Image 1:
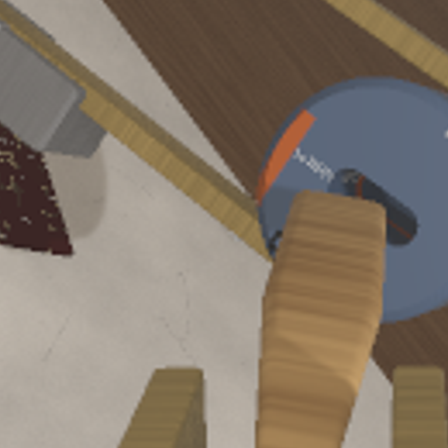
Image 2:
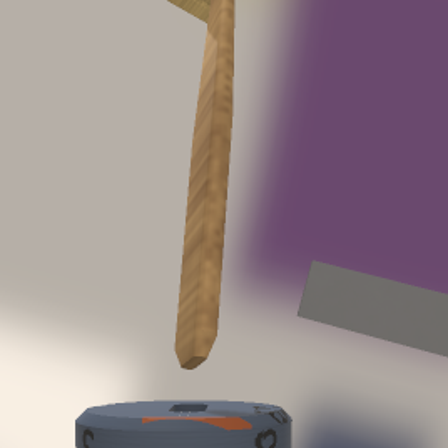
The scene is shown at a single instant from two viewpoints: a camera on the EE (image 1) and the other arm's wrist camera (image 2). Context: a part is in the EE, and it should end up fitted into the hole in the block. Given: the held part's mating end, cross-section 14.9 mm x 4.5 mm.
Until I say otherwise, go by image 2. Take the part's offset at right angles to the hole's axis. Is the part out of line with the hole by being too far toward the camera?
Yes
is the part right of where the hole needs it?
yes
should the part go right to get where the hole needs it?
no
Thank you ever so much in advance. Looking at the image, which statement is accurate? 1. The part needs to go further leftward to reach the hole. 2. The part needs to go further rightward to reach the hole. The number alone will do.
1
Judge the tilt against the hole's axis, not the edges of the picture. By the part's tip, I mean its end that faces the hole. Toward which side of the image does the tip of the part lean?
Left
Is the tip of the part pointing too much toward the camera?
Yes
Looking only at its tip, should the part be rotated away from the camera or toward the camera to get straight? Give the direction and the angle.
Away from the camera, 19.5°
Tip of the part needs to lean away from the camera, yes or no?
Yes
